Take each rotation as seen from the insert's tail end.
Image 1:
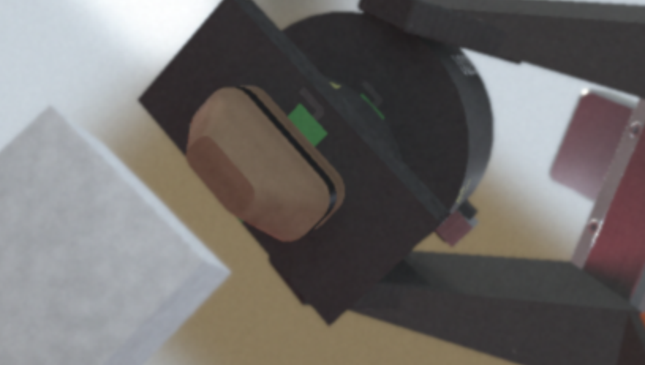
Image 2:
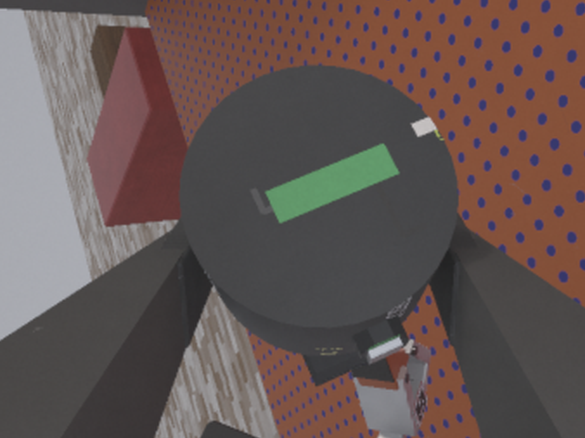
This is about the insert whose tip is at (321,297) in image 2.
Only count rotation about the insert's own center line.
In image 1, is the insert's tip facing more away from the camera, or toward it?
toward

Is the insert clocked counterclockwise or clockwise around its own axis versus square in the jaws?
counterclockwise

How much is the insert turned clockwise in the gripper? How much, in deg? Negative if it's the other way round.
-24
